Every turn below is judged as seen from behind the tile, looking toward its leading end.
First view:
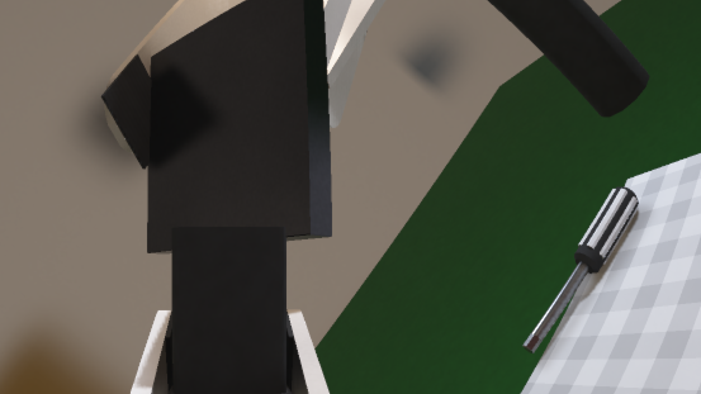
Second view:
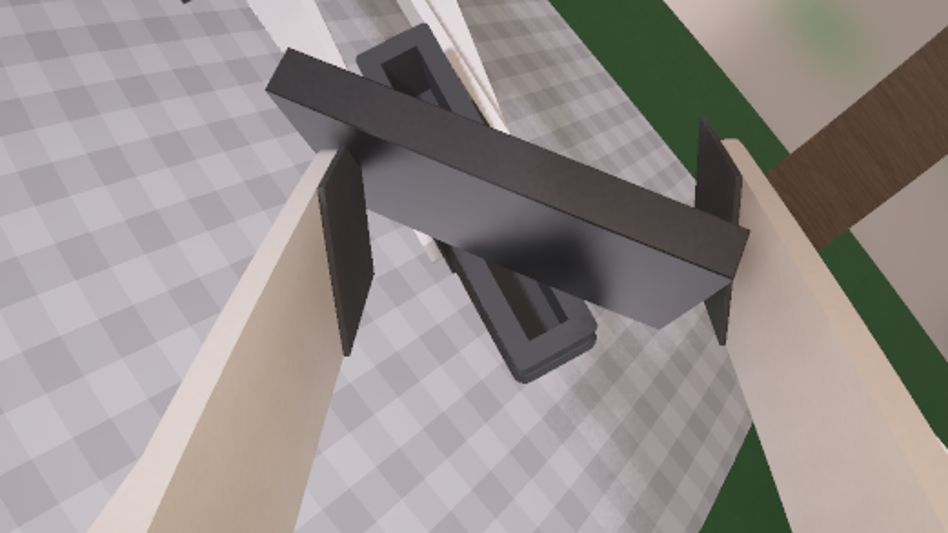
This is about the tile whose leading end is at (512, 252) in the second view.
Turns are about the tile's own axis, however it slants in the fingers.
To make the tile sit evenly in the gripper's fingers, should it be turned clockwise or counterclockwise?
Counterclockwise
